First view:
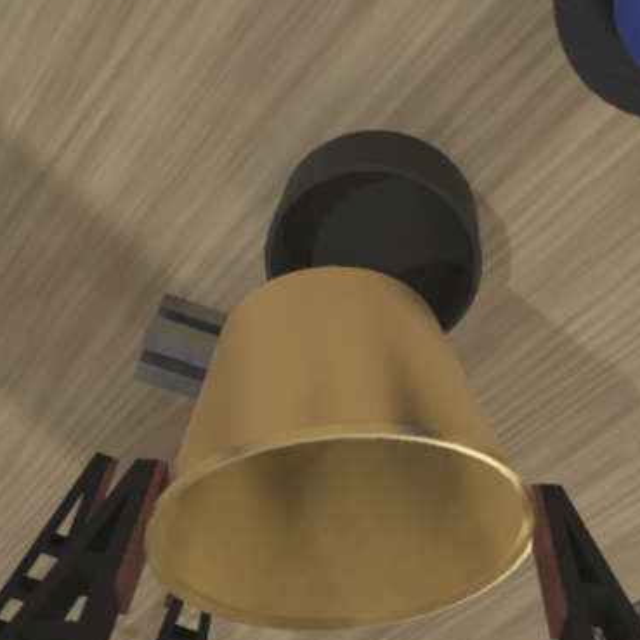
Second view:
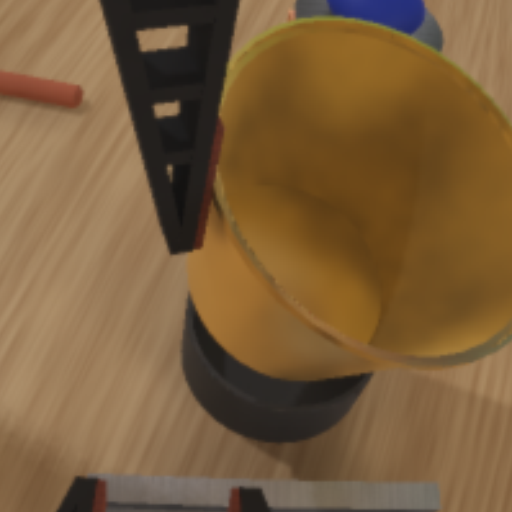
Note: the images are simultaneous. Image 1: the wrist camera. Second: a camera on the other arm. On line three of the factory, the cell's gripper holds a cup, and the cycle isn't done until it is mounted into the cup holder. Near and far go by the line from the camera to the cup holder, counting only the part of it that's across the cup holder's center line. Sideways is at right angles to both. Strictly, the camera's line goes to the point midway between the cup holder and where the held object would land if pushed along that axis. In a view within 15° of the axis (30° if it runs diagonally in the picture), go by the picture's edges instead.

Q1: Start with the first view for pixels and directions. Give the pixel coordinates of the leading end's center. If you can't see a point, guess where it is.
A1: (331, 349)

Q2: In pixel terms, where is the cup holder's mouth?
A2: (372, 269)

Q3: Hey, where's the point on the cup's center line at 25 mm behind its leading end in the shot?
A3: (337, 436)

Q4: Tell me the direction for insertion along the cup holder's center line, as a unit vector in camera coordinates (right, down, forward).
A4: [0.06, -0.58, 0.81]

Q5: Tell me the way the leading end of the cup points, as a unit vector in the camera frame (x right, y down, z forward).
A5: [-0.08, -0.74, 0.66]

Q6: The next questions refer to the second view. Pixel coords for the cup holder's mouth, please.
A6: (288, 316)

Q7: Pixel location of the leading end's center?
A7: (289, 277)

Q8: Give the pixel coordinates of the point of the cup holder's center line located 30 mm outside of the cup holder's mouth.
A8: (310, 257)

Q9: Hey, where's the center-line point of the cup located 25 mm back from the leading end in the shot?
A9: (335, 233)

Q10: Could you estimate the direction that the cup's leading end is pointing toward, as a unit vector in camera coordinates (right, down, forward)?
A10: [-0.27, 0.27, 0.92]

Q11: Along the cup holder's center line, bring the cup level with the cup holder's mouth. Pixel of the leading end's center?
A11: (269, 337)

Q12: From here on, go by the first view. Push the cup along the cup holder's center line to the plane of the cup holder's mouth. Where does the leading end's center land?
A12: (343, 282)

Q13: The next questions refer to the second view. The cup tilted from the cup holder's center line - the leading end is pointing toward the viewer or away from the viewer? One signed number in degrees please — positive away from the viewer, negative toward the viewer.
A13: 4

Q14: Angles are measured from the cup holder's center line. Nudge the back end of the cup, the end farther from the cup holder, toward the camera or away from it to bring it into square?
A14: Away from it

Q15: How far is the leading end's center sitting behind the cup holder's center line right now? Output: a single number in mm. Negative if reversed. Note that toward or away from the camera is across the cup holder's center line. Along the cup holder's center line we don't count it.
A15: -8.4

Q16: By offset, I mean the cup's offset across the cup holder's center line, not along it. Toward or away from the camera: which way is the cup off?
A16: Toward the camera

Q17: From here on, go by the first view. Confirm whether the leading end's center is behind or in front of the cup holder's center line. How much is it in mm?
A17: Behind, 5.5 mm

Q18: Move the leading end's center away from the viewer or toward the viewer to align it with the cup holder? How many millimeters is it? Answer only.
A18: Toward, 5.5 mm
